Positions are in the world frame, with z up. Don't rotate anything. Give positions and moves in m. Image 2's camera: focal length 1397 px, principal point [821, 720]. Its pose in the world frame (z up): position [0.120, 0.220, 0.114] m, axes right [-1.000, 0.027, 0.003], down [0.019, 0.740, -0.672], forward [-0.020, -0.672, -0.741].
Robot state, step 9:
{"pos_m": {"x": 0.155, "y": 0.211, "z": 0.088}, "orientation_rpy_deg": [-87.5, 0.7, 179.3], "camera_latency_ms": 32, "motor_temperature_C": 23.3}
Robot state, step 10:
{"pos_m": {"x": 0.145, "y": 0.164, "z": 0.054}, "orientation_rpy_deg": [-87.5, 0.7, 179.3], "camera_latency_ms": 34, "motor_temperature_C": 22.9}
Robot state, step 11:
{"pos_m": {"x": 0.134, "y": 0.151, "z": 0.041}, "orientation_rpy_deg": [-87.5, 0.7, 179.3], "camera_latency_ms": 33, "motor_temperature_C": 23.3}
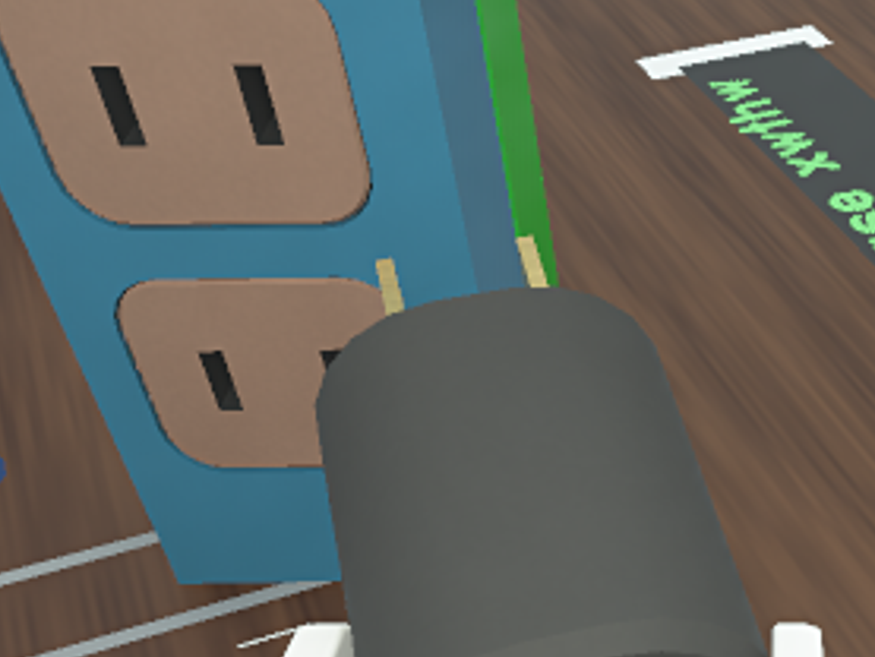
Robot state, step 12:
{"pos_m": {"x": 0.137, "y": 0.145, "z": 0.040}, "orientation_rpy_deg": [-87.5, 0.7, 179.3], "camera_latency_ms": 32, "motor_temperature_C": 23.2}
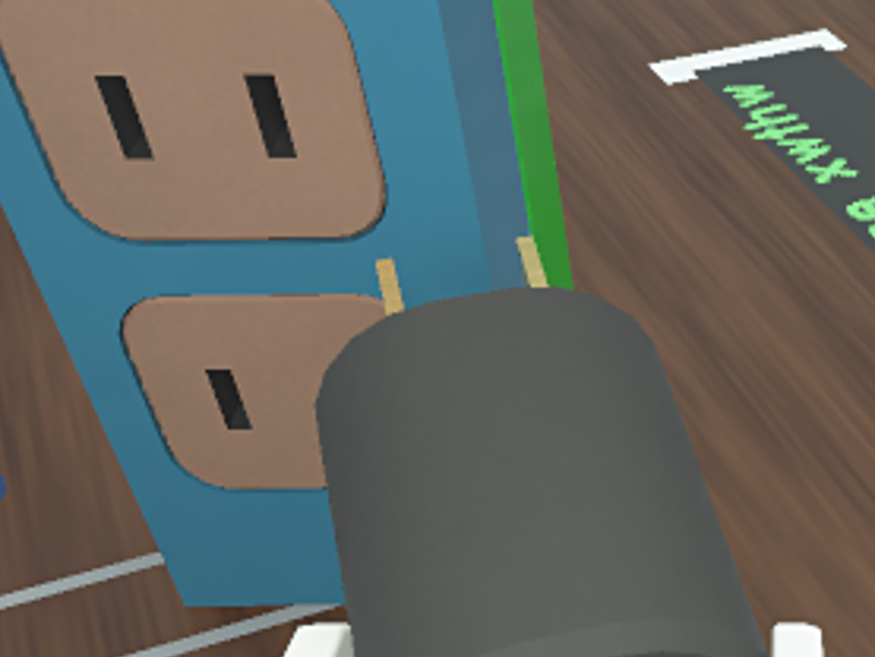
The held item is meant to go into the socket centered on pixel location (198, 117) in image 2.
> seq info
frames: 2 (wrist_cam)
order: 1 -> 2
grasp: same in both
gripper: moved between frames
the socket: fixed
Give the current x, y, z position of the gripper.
{"x": 0.137, "y": 0.145, "z": 0.040}
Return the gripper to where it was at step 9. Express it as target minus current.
{"x": 0.018, "y": 0.066, "z": 0.048}
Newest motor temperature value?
23.2 C
